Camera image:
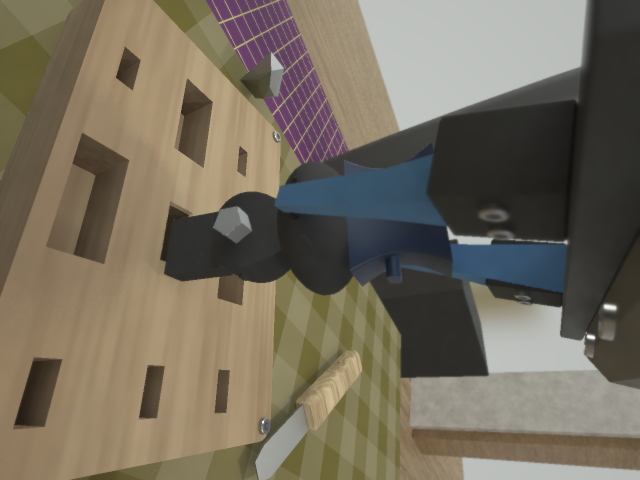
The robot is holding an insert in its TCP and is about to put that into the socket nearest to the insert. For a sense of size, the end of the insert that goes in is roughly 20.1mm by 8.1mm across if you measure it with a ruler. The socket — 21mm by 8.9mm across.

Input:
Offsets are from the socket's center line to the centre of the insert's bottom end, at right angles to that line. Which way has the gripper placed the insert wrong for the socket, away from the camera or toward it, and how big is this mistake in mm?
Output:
Toward the camera, 3 mm.
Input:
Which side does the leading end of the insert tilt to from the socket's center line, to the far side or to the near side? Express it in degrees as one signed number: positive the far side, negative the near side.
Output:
-8
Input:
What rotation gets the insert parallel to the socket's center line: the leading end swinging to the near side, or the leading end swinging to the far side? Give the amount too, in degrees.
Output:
8° to the far side
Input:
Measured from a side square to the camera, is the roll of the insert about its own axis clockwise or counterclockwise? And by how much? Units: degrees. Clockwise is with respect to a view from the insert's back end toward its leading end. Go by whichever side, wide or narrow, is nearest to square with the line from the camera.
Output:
26° clockwise
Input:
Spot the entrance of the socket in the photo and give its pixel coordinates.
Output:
[177, 235]
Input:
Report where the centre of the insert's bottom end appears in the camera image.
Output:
[175, 250]
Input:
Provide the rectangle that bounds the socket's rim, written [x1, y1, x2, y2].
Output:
[162, 204, 190, 266]
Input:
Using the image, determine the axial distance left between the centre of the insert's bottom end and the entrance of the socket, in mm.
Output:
1
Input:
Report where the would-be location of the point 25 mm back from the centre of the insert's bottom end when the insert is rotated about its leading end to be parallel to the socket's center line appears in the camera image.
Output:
[231, 236]
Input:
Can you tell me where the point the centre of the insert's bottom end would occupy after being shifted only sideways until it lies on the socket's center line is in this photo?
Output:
[178, 235]
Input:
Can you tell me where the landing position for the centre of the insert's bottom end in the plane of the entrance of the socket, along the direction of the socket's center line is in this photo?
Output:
[174, 251]
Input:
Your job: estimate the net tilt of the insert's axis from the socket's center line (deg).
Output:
9
